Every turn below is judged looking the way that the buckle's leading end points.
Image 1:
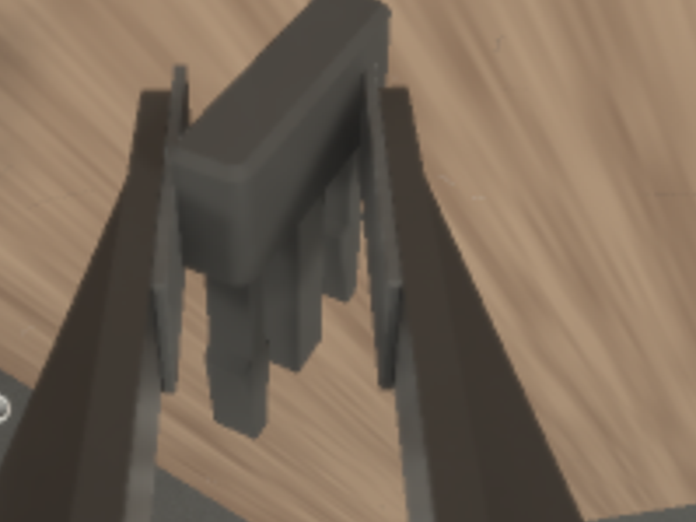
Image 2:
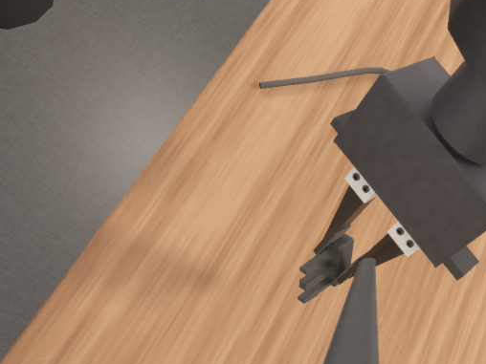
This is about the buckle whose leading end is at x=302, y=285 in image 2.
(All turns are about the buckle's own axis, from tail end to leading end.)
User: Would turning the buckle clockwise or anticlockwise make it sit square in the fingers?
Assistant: anticlockwise
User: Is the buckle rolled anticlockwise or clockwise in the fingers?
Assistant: clockwise
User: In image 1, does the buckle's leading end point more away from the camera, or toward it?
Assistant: away
